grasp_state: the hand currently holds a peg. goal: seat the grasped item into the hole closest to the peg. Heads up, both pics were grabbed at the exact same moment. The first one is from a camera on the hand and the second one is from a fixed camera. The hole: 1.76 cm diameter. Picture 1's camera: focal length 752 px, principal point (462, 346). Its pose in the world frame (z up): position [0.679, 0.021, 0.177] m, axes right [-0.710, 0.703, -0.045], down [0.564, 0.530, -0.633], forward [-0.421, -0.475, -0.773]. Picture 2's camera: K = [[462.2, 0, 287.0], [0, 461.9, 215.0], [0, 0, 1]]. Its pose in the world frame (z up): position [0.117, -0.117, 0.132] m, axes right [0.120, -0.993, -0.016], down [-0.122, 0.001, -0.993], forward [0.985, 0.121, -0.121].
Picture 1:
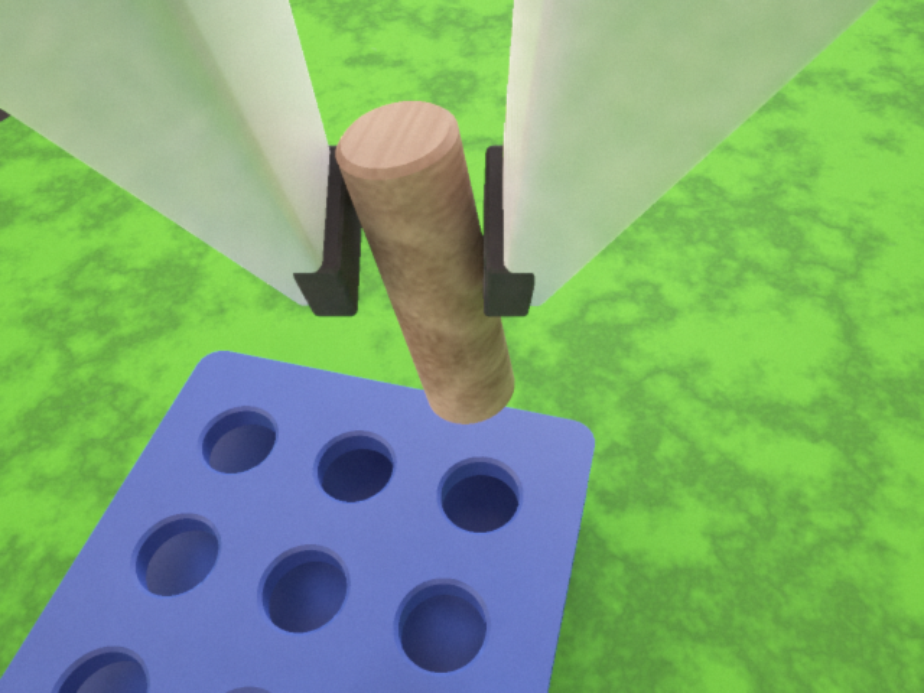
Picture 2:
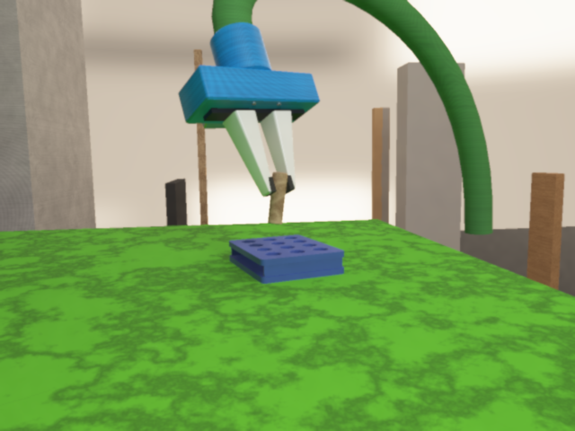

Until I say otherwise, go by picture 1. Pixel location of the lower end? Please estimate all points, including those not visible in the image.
(471, 390)

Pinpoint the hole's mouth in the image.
(479, 494)

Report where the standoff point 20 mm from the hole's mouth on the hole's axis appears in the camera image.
(477, 446)

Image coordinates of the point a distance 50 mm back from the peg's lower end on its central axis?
(408, 178)

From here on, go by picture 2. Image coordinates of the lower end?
(274, 223)

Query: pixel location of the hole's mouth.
(273, 253)

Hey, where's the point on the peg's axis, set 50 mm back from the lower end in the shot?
(279, 179)

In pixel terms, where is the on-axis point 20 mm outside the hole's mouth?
(272, 236)

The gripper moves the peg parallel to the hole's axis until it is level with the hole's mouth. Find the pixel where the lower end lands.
(275, 254)

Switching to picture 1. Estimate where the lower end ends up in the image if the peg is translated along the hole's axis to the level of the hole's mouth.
(476, 480)

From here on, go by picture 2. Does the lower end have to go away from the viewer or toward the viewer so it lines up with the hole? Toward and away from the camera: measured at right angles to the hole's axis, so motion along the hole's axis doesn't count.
away

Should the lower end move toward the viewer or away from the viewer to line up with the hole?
away

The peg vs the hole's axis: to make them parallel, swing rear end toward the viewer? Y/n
yes

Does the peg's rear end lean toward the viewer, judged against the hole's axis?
no

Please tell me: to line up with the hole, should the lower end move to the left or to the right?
left

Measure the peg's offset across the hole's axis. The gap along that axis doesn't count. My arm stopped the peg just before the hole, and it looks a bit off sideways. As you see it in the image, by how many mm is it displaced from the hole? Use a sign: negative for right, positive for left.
-2.6 mm

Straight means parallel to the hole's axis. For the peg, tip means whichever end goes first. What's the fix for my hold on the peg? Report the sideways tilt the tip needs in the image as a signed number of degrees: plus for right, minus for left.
7°

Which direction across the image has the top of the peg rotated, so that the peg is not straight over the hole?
Right

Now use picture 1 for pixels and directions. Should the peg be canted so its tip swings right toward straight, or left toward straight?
Left

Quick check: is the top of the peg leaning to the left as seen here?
Yes.
